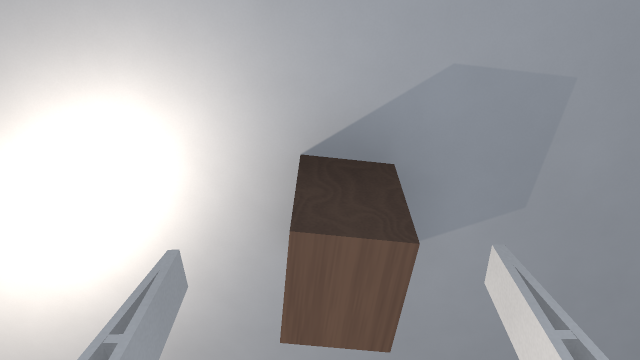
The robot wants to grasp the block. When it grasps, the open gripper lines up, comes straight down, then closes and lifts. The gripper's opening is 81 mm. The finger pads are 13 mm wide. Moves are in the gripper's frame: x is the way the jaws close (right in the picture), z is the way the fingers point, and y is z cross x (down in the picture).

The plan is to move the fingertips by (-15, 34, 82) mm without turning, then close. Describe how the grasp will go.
A finger hits the block on the way in.

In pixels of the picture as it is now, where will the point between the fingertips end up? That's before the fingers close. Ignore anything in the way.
(301, 210)

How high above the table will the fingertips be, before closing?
25 mm

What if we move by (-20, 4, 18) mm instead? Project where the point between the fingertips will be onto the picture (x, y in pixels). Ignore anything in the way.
(268, 238)

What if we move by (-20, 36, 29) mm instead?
(280, 290)

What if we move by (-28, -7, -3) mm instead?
(223, 254)

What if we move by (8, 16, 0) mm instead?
(361, 309)
